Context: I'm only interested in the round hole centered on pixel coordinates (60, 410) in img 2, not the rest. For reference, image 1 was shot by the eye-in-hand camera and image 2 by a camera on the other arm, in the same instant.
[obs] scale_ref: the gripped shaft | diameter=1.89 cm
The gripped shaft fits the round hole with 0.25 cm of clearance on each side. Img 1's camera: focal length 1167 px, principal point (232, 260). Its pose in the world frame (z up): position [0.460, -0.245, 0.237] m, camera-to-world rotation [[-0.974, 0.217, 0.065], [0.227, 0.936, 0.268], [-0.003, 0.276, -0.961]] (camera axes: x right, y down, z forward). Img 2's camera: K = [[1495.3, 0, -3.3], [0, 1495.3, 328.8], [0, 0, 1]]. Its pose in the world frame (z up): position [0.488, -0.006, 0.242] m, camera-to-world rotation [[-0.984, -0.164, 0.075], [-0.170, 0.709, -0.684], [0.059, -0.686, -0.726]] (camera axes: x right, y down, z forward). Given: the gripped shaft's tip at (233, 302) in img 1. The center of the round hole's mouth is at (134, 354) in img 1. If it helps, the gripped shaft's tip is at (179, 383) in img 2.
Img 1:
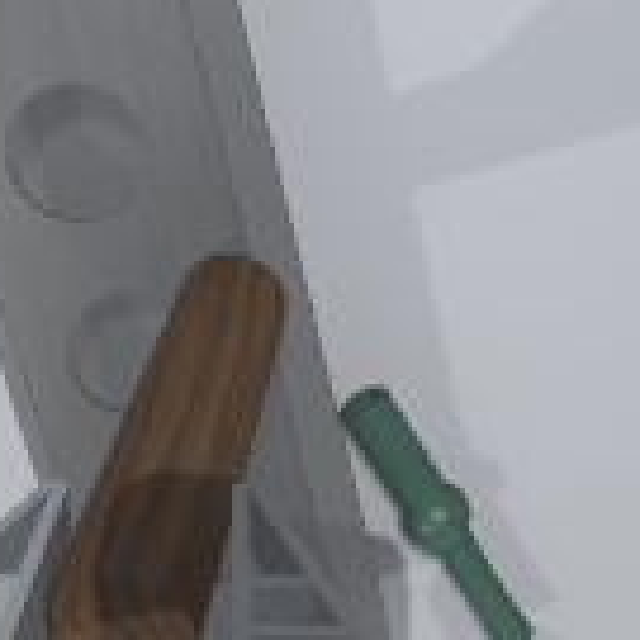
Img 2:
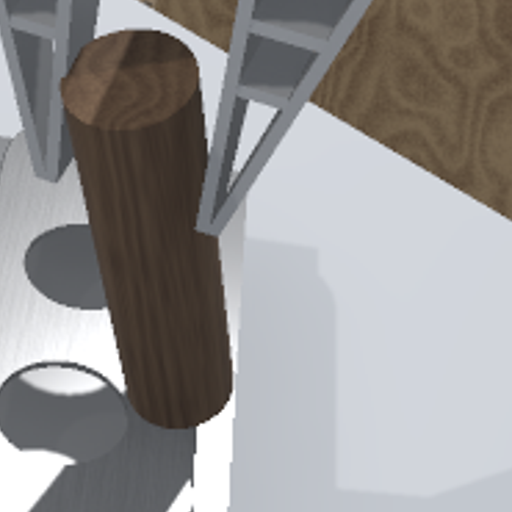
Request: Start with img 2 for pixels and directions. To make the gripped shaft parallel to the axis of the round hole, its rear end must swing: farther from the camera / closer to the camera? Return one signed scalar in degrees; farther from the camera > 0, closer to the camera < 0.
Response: 10
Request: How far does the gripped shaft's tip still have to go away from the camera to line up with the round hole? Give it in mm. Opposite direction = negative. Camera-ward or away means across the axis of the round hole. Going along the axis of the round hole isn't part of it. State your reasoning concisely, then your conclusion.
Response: Img 2: leading end at (179, 383), round hole at (60, 410)
Img 1: leading end at (233, 302), round hole at (134, 354)
Let g be the gap along the axis, d the offset away from img 2's camera, and s the offset to the right in img 2
s ≈ 19.6 mm
In img 2 it looks 7.7 mm out along the axis: 0.65 g + 0.76 d - 0.04 s = 7.7
In img 1 it looks -12.5 mm out along the axis: 0.36 g - 0.84 d - 0.41 s = -12.5
Solving: g = 4.6 mm, d = 7.3 mm
=> -7.3
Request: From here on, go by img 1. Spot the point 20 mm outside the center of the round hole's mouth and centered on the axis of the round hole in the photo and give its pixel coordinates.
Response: (123, 397)
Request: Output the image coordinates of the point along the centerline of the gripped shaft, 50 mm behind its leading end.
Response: (168, 489)
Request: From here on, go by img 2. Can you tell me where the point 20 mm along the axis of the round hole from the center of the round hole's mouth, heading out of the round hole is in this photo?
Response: (71, 333)
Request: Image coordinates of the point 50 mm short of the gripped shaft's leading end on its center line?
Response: (149, 201)
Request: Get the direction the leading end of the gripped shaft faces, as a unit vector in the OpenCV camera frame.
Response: [0.19, 0.57, 0.80]
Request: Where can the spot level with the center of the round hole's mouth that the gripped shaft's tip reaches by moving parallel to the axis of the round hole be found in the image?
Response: (175, 400)
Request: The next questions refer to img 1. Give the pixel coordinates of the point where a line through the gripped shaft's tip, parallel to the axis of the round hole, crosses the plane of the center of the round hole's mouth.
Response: (233, 294)
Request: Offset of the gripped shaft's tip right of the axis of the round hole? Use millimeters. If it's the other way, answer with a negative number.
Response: 16.0
